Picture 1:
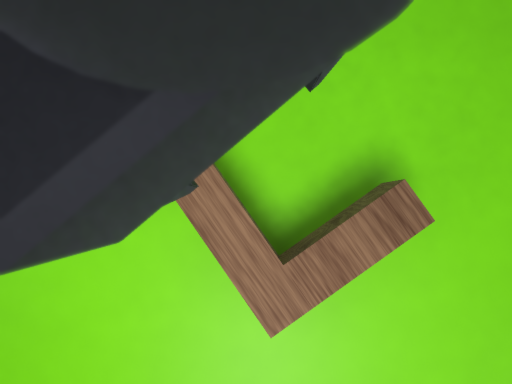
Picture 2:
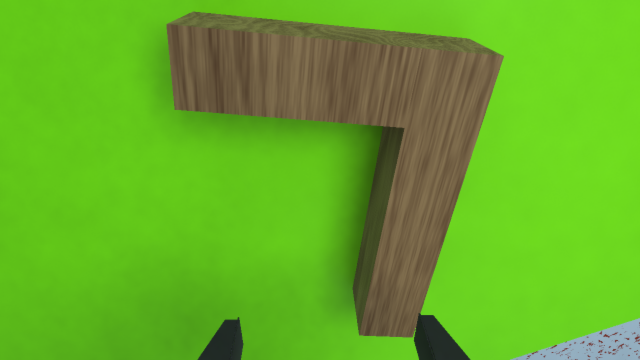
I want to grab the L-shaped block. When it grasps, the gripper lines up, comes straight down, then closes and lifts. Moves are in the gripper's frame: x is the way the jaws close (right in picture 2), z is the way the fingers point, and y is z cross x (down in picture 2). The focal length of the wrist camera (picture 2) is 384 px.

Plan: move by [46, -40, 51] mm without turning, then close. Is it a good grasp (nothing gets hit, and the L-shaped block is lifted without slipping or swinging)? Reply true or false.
true

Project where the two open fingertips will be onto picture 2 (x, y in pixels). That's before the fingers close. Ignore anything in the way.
[359, 165] and [505, 163]

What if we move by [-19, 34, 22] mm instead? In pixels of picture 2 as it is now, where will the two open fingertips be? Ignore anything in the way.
[214, 340] and [353, 337]

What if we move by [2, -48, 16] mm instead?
[241, 193] and [429, 191]

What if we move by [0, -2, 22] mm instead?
[248, 282] and [403, 279]
